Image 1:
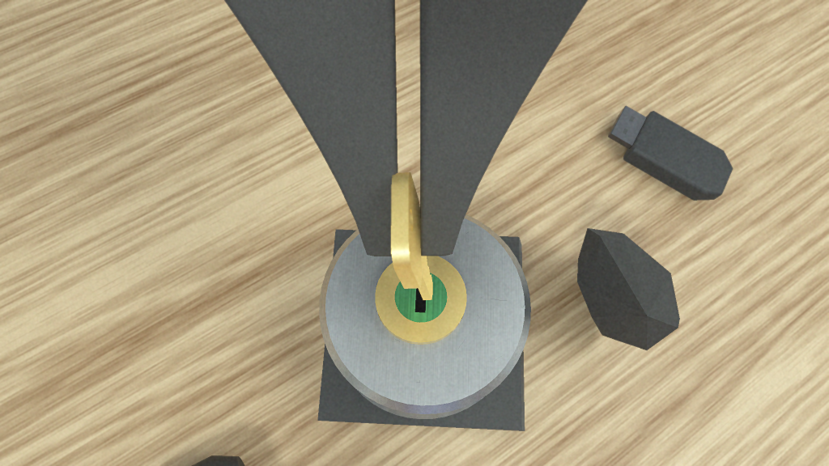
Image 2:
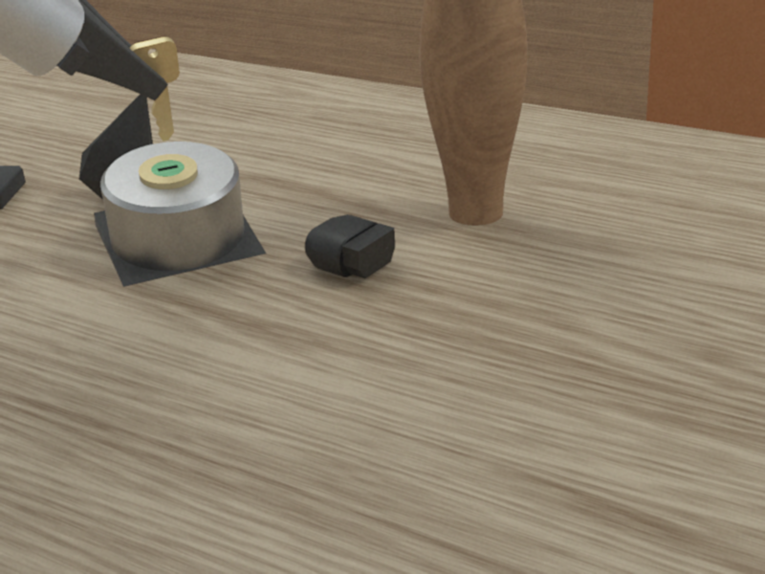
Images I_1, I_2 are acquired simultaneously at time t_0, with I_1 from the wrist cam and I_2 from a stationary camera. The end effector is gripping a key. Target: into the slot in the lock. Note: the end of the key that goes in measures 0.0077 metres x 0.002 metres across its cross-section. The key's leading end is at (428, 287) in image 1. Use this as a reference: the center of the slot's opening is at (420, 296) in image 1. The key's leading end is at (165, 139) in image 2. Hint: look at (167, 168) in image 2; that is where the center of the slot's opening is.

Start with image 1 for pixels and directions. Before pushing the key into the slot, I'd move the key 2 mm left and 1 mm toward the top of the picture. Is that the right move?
No. Tilt the key's back end 8 degrees right and 2 degrees toward the bottom of the picture, pivoting on its leading end. Turn it 3 degrees clockwise, as seen from its back end. Then make that move, and guide it straight in.
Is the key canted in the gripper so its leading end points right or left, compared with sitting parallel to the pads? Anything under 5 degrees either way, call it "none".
right
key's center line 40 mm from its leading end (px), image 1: (404, 223)
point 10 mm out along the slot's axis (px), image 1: (421, 286)
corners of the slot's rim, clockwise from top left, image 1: (416, 280), (426, 281), (425, 312), (414, 312)
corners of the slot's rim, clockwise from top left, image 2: (156, 168), (177, 164), (178, 167), (158, 171)
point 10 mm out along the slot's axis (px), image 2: (165, 146)
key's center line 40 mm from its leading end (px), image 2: (152, 54)
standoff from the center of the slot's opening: 12 mm
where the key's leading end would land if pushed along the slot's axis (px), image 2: (168, 165)
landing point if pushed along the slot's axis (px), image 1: (427, 299)
